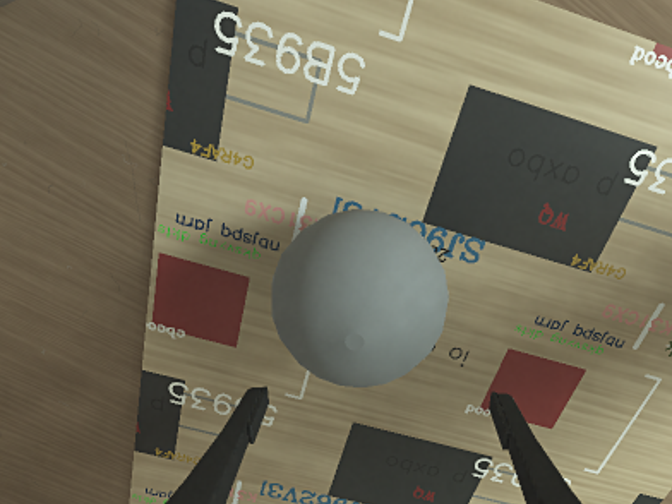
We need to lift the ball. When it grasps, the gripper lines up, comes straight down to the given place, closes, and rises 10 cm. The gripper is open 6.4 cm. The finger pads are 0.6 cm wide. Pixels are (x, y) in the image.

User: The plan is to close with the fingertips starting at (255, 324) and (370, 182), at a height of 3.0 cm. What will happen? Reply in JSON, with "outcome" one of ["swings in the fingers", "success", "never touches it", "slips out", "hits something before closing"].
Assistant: {"outcome": "slips out"}
